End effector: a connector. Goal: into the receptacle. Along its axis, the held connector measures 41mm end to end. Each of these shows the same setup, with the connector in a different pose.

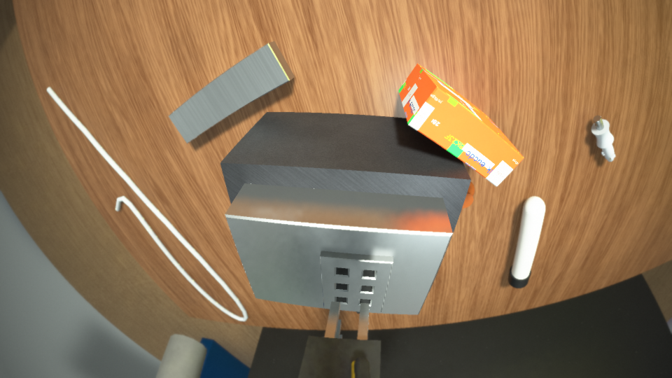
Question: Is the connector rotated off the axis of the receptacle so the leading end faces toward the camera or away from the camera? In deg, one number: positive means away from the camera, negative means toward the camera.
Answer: 10.4

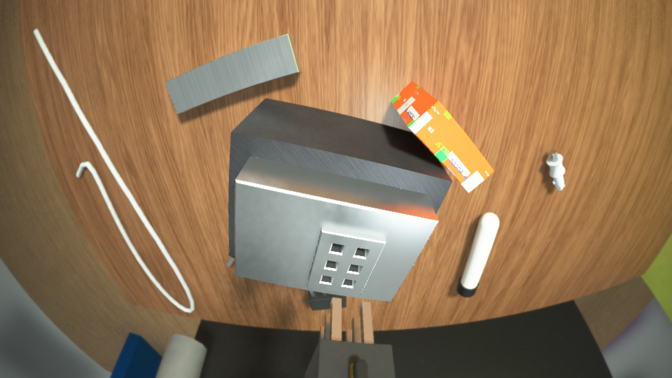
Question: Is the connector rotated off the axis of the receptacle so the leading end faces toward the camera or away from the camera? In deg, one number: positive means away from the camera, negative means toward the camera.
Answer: 0.0

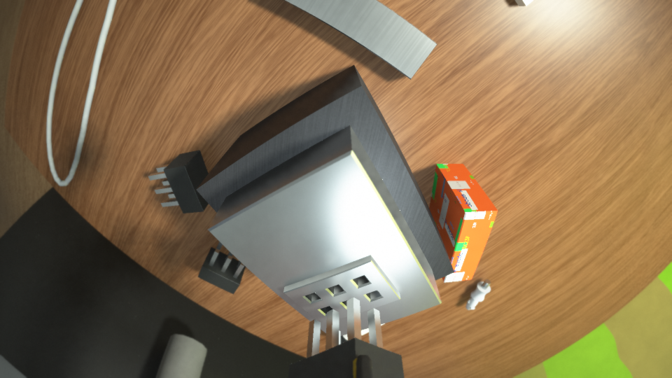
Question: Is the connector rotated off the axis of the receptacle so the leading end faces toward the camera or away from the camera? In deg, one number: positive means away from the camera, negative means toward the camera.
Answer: 0.0

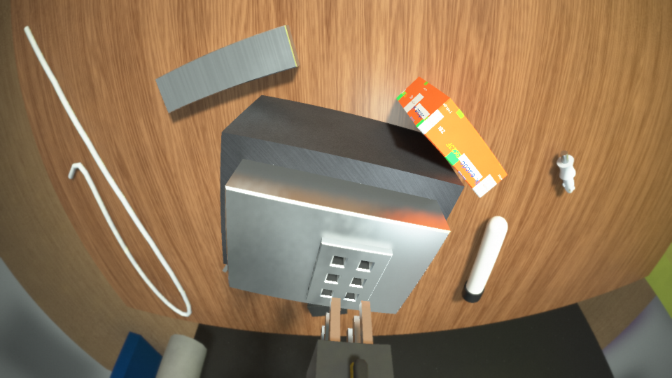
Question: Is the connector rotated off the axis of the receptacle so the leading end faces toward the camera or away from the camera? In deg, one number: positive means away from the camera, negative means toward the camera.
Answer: -0.4

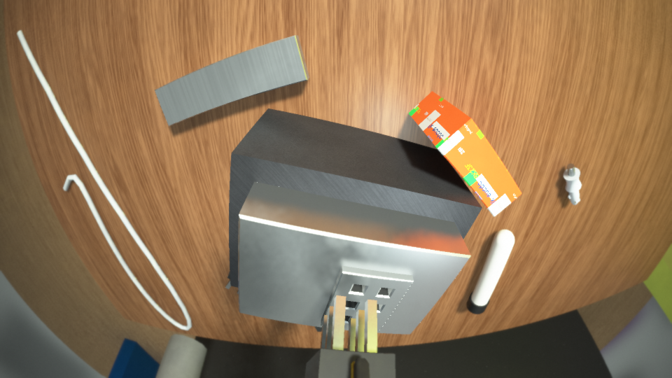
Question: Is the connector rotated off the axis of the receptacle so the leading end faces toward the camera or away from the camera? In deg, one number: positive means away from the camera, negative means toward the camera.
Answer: -13.4

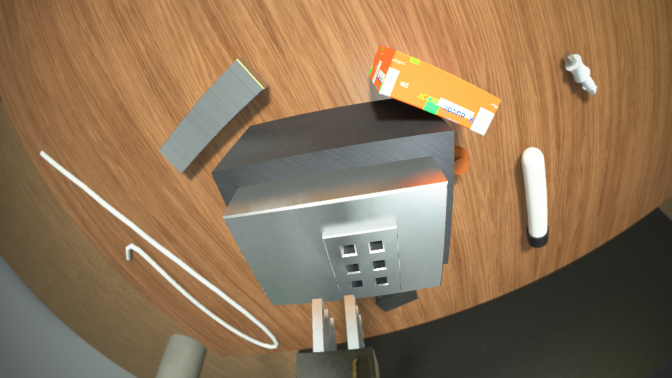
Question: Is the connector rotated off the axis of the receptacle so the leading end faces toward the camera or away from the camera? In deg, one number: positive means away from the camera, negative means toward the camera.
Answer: -13.4

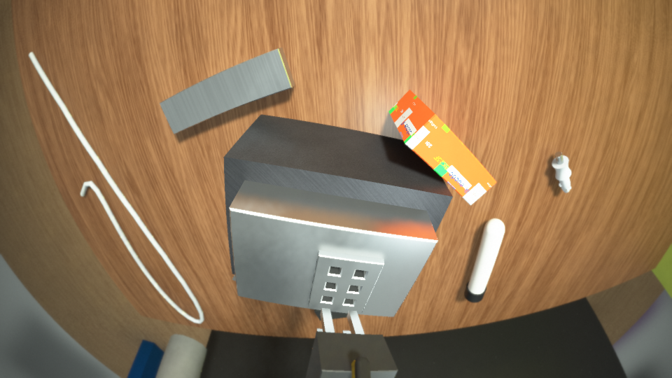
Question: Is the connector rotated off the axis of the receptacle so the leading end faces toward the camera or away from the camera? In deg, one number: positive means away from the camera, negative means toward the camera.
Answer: 20.3
